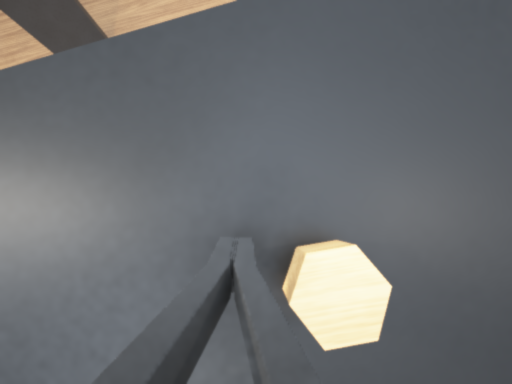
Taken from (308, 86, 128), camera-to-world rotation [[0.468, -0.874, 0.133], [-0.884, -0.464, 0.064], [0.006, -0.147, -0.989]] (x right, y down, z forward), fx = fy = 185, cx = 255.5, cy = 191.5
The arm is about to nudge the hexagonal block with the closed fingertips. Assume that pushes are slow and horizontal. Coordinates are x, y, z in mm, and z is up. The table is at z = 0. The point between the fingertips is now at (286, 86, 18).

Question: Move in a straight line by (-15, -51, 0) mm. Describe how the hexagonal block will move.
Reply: It slides, and turns counterclockwise by about 35° (seen from above).
